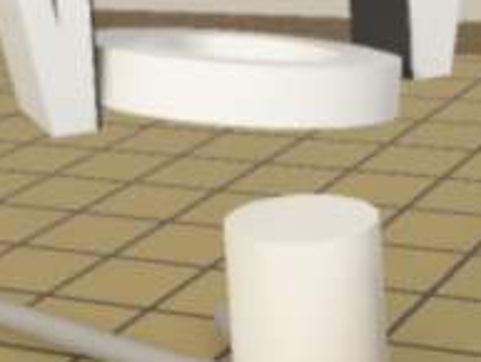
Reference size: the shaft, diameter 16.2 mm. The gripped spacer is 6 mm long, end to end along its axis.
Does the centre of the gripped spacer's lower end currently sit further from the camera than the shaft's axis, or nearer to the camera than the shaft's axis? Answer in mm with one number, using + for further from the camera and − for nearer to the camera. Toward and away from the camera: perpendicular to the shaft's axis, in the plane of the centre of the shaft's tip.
-5.0
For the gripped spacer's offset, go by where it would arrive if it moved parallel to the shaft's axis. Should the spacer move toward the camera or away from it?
away
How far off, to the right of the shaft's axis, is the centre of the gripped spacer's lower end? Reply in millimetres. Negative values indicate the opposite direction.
-5.9
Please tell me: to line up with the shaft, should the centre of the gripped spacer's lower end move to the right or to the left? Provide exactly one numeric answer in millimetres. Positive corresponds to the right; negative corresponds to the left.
5.9
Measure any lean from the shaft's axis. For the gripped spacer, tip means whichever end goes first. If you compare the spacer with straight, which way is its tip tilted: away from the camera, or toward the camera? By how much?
Toward the camera, 6.0 degrees
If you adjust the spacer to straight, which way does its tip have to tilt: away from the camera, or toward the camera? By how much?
Away from the camera, 6.0 degrees
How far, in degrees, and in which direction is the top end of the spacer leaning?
7.8° to the right
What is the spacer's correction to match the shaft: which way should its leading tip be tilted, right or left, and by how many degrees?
Right, 7.8 degrees
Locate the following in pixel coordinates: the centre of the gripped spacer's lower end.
[236, 103]
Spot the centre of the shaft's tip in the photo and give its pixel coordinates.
[301, 218]
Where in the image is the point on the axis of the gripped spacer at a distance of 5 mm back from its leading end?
[239, 53]
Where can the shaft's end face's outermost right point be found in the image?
[378, 213]
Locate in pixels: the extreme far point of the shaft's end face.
[298, 195]
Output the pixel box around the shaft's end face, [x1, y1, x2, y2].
[224, 194, 378, 244]
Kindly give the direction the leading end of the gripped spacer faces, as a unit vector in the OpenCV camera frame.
[-0.07, 1.00, -0.02]
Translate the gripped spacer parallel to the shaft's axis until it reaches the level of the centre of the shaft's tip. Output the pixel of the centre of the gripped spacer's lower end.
[245, 236]
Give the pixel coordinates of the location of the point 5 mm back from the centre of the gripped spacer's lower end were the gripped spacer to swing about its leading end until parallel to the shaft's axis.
[232, 54]
